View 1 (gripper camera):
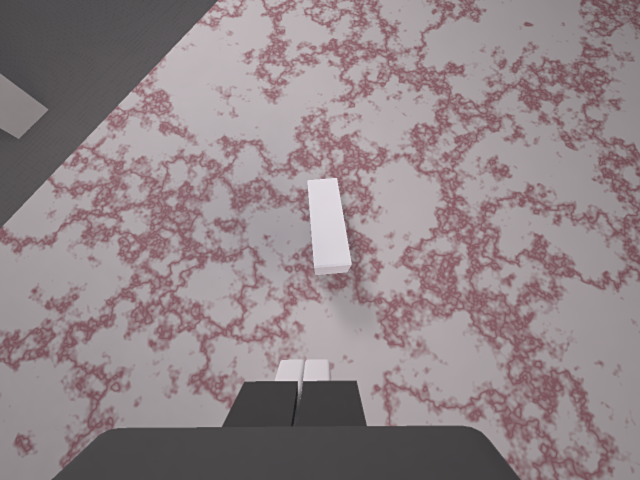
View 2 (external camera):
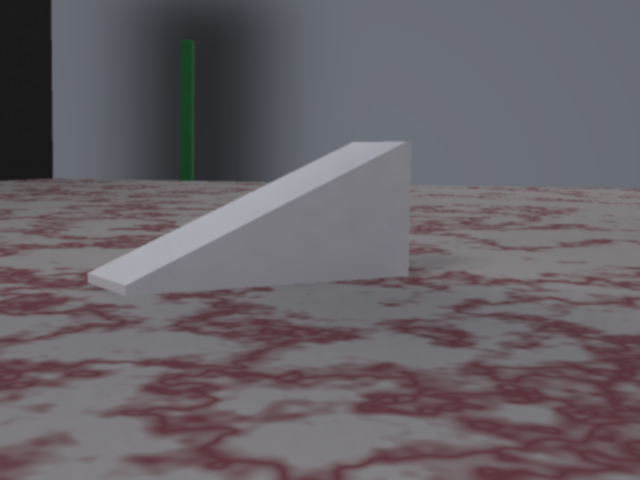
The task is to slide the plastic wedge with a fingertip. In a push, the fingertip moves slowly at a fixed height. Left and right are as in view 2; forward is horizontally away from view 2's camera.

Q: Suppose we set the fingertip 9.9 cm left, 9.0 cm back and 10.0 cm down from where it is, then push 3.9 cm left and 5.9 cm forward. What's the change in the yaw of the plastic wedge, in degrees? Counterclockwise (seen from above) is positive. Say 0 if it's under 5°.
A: -46
